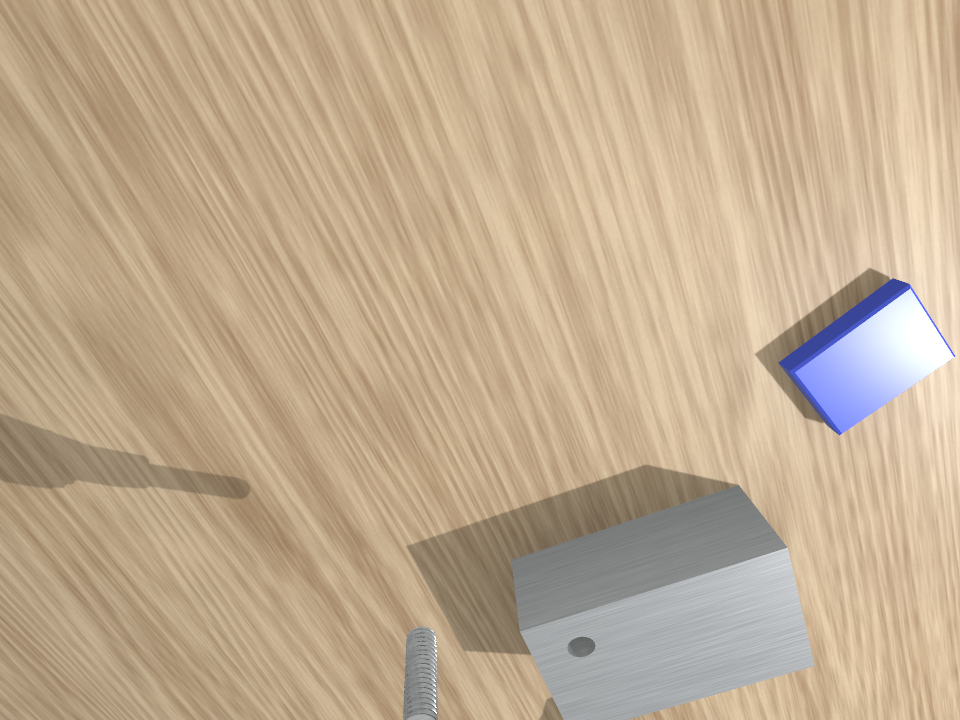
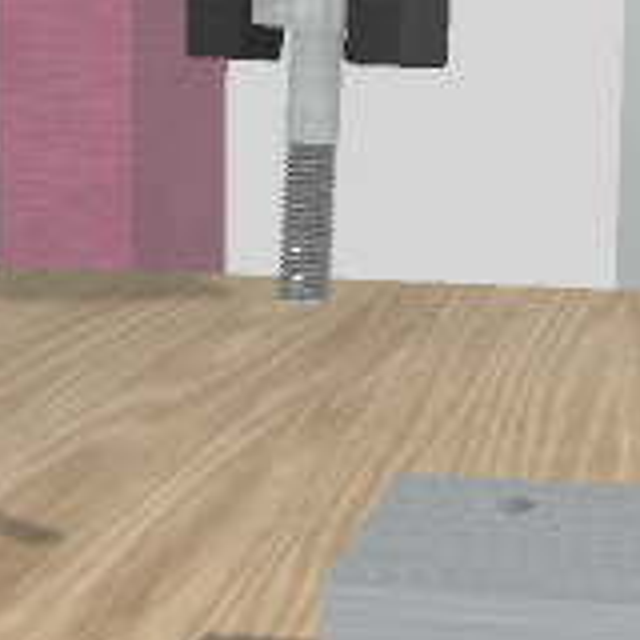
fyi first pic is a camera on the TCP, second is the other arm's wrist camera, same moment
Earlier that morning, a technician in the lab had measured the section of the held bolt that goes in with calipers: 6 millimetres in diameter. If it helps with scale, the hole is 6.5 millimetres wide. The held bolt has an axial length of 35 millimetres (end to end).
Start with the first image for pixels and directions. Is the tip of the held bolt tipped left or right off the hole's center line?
left

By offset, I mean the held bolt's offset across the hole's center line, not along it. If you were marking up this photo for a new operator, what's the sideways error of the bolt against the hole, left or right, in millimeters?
Left, 33.7 mm

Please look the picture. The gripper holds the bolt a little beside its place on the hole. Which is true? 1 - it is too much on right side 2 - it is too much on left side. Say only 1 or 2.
2

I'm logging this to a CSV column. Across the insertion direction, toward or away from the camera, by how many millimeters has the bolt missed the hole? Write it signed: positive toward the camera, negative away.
22.5

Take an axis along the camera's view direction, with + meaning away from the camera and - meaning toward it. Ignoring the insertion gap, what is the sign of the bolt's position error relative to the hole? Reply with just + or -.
-
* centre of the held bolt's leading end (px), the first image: (421, 637)
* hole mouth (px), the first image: (581, 647)
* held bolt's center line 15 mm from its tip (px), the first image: (420, 709)
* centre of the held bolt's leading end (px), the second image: (303, 301)
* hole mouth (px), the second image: (500, 504)
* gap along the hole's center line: 13.5 mm
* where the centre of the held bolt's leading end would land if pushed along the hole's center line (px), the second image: (302, 420)
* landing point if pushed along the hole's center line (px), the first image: (425, 585)

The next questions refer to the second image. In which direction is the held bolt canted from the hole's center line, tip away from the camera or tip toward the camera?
away
